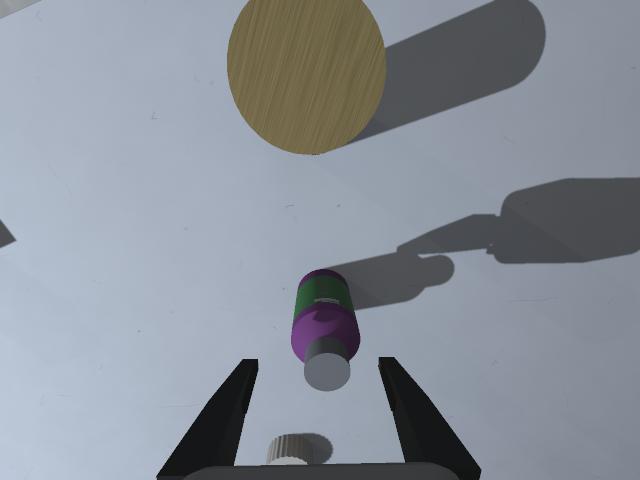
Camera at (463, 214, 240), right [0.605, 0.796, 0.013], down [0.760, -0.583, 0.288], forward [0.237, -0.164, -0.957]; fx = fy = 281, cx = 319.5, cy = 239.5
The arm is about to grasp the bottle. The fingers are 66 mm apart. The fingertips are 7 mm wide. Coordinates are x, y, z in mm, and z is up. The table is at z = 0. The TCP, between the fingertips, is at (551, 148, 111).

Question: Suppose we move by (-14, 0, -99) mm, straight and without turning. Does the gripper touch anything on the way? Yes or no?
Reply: Yes
